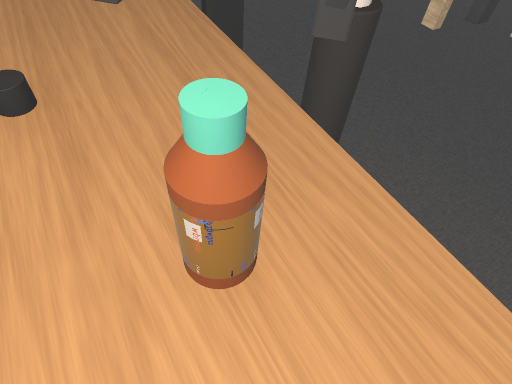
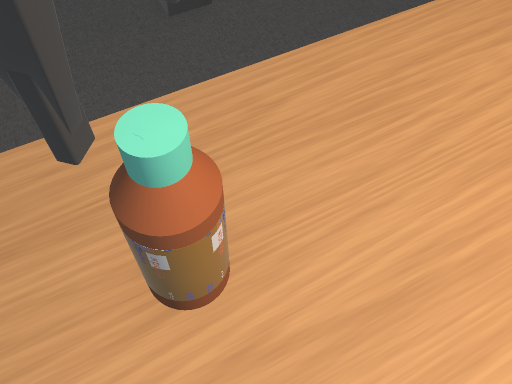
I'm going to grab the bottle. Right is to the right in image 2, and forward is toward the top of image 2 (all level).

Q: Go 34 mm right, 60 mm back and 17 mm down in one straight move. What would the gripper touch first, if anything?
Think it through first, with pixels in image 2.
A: Path of the gripper's tip: (132, 60) to (231, 246)
Height above the table: 161 mm to 144 mm
Nothing is in the way.
Answer: Nothing
